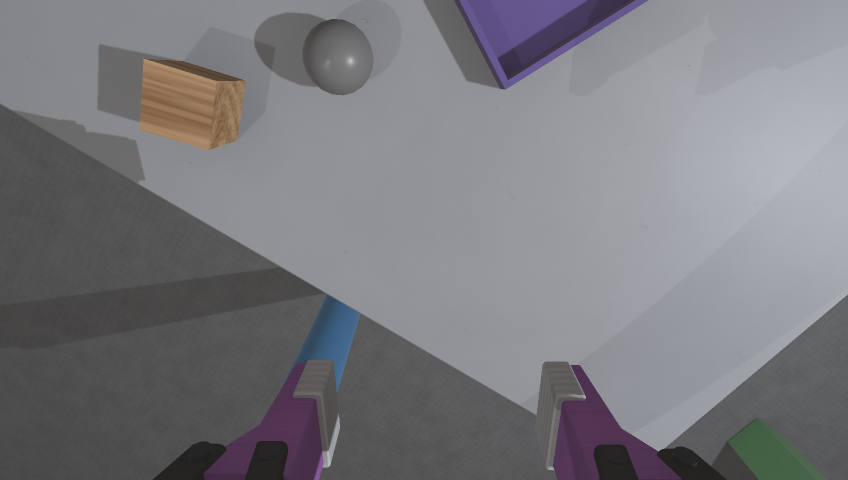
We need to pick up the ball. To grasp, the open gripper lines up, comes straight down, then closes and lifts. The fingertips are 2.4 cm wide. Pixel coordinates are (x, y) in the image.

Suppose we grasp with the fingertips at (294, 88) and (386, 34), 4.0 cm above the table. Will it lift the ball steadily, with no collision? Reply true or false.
false
